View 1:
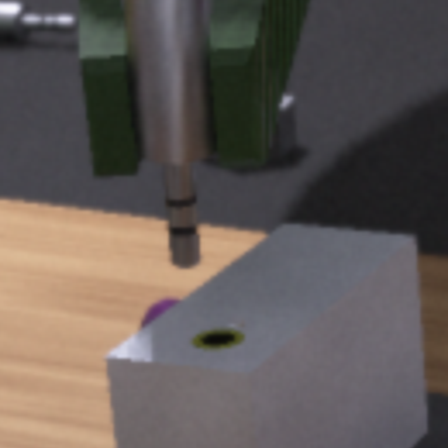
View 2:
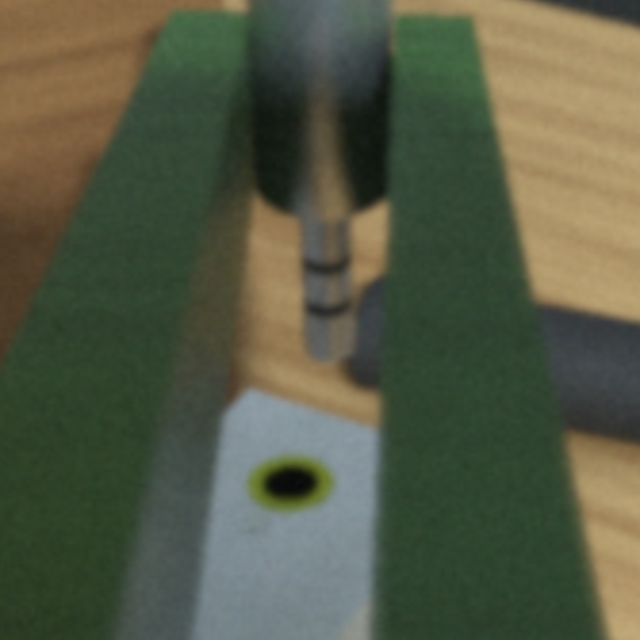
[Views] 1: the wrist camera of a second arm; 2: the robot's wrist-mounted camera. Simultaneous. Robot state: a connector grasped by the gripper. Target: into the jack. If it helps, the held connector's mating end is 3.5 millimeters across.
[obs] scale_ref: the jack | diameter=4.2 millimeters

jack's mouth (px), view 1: (218, 339)
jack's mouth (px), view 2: (290, 483)
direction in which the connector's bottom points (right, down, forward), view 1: [0.01, 0.93, 0.37]
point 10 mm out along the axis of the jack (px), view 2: (288, 370)
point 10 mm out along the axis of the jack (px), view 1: (210, 260)
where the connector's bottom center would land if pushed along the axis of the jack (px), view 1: (194, 346)
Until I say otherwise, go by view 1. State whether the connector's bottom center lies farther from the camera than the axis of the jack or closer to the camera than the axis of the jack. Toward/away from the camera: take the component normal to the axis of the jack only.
closer
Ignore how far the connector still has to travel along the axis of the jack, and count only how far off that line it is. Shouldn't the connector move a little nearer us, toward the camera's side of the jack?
No
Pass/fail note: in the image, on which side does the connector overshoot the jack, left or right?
Left
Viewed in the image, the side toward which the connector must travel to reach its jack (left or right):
Right
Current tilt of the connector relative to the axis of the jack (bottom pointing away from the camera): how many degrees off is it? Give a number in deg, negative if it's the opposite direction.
0
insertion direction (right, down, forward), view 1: [0.03, 0.93, 0.38]
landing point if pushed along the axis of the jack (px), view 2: (330, 468)
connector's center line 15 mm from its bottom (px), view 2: (324, 170)
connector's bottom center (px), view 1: (186, 265)
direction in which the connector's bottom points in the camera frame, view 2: [-0.03, 0.89, 0.45]
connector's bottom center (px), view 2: (329, 352)
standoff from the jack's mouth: 10 mm
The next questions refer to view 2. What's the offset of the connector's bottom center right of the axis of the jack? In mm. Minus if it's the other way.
3
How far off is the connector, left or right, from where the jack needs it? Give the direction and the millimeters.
3 mm right
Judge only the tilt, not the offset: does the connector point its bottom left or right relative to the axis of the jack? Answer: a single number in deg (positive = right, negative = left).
1
